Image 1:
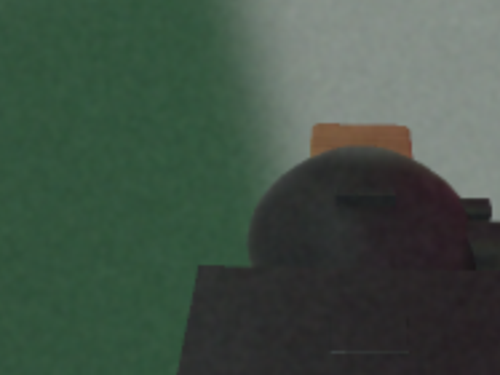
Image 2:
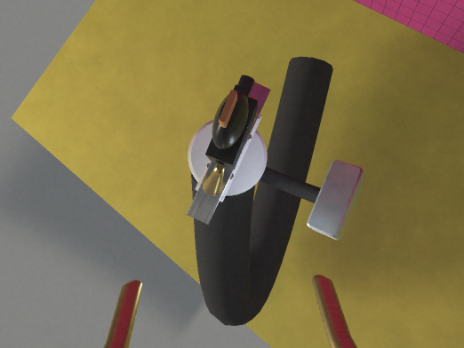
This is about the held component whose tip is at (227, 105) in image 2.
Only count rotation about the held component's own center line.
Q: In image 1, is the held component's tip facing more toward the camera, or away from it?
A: away

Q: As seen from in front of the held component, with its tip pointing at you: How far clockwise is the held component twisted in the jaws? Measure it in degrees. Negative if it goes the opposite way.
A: -3.2
